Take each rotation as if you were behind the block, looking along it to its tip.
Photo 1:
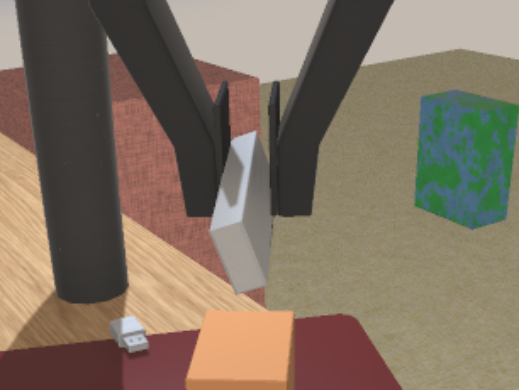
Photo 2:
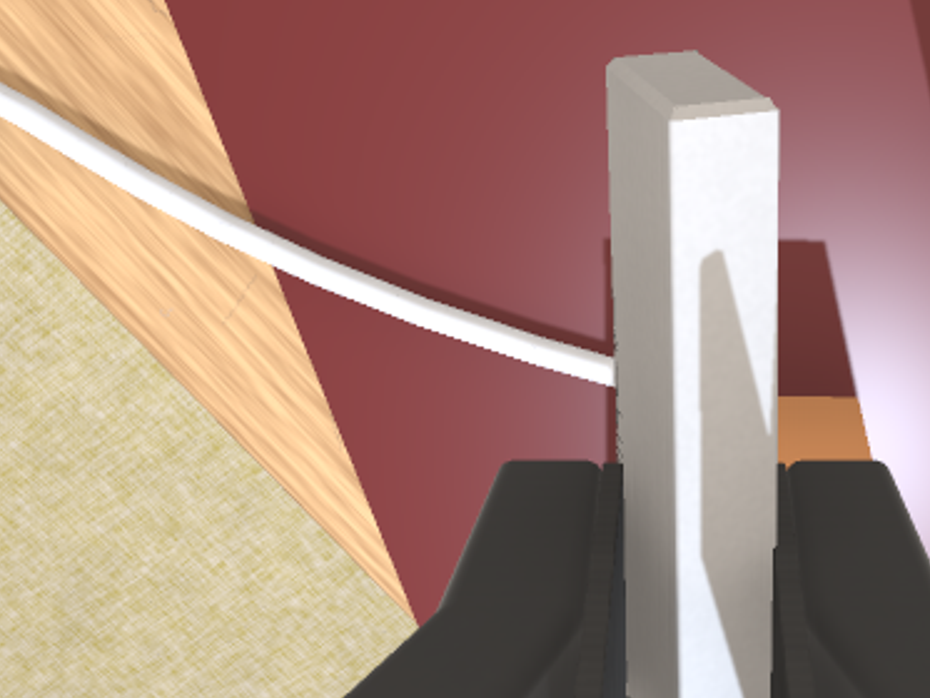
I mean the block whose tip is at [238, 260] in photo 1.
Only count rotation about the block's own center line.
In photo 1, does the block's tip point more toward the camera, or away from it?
toward
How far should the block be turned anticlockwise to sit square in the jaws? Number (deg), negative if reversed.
18.2
